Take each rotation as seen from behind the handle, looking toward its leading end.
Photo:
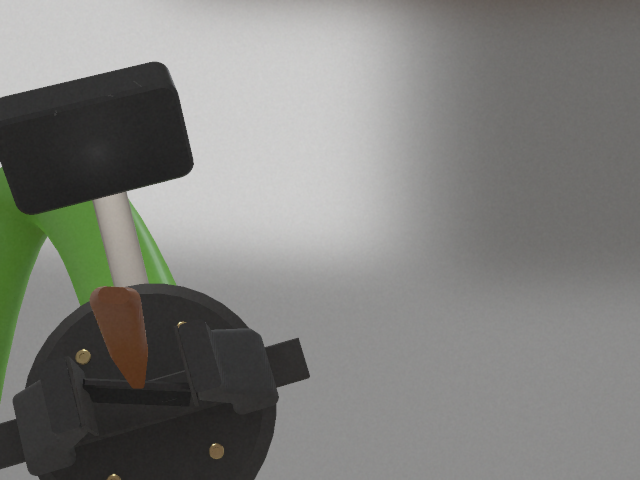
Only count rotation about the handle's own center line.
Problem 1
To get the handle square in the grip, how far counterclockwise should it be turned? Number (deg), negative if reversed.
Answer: -18.5
